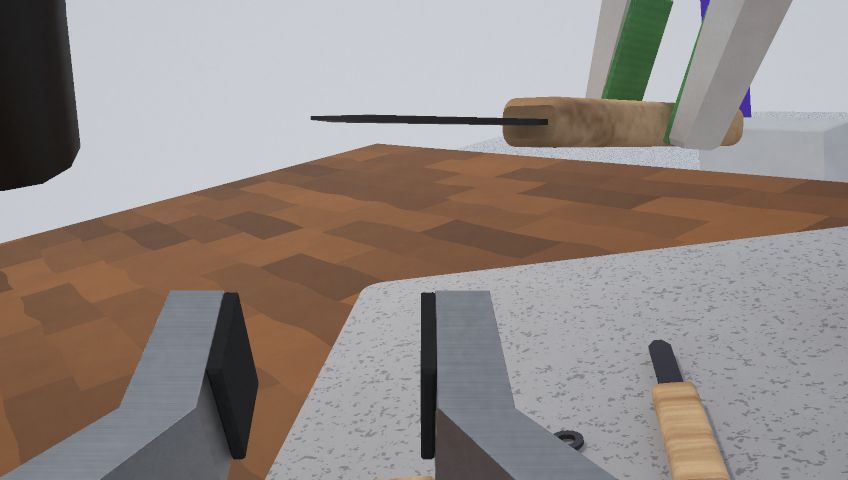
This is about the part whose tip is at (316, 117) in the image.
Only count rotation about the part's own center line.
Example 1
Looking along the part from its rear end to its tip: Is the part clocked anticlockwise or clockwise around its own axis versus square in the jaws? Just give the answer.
clockwise
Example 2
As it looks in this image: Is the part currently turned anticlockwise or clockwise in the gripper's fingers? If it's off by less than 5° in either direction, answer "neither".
anticlockwise
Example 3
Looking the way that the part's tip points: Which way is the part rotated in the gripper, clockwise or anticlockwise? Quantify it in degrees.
clockwise, 16°
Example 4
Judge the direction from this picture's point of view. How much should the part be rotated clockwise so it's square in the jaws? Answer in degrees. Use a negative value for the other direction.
16
